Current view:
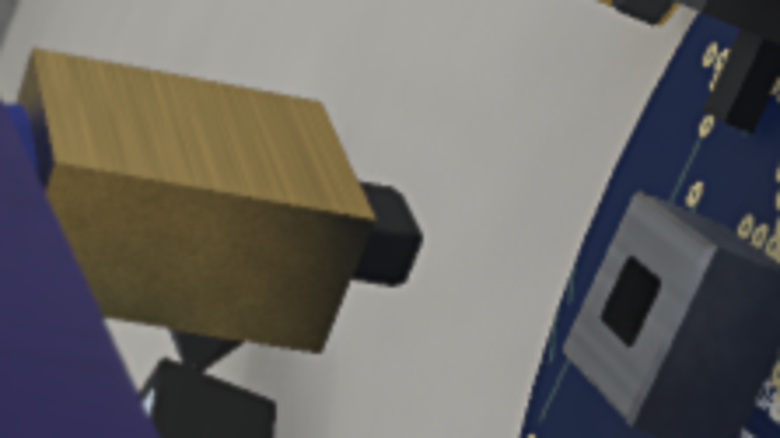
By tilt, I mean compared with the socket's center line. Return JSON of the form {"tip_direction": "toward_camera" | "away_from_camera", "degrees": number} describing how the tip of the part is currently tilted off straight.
{"tip_direction": "away_from_camera", "degrees": 7}
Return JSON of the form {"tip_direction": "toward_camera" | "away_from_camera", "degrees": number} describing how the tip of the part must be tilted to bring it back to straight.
{"tip_direction": "toward_camera", "degrees": 7}
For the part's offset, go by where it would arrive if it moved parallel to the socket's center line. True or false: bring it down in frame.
False
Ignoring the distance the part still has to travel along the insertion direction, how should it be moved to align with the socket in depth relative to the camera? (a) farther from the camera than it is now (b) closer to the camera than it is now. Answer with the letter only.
b
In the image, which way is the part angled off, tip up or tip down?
Tip up
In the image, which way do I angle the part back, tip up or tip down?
Tip down
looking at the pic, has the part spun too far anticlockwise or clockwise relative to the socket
clockwise
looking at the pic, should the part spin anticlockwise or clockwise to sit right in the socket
anticlockwise
